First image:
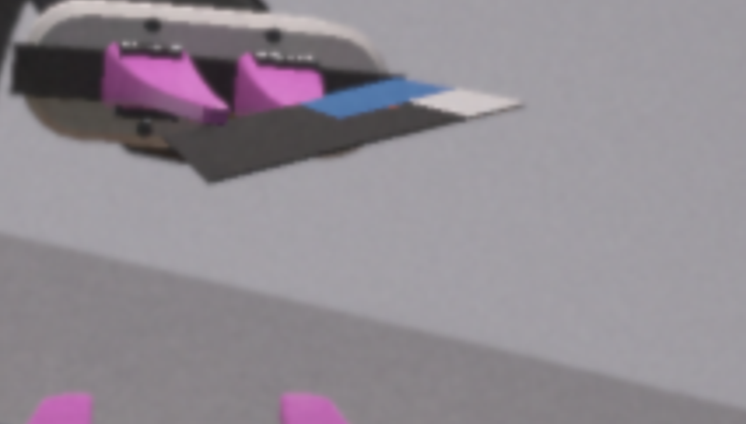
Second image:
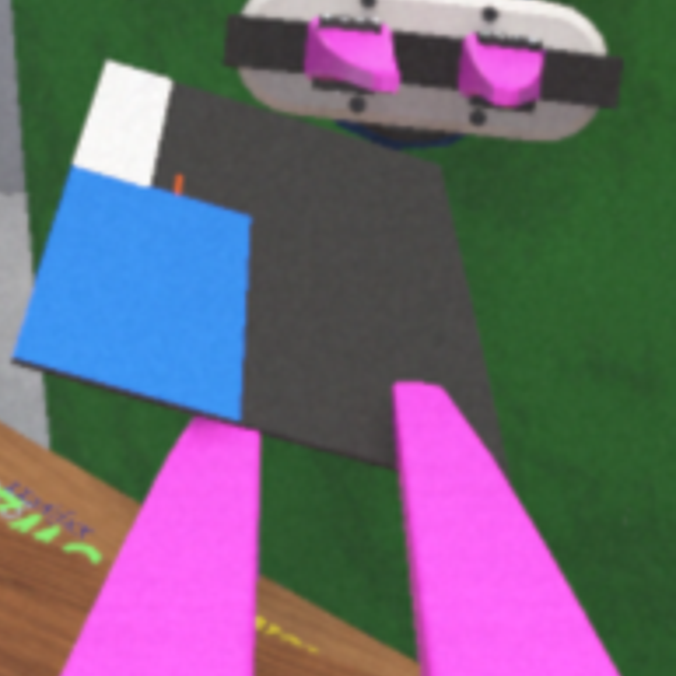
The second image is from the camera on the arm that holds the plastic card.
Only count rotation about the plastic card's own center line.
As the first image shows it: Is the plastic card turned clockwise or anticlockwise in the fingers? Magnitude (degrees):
Anticlockwise, 19°
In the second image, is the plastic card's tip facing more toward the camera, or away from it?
Away
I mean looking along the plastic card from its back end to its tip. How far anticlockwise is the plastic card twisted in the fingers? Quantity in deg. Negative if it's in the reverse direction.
-19
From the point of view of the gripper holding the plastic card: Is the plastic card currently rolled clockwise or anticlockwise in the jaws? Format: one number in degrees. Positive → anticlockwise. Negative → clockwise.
-19
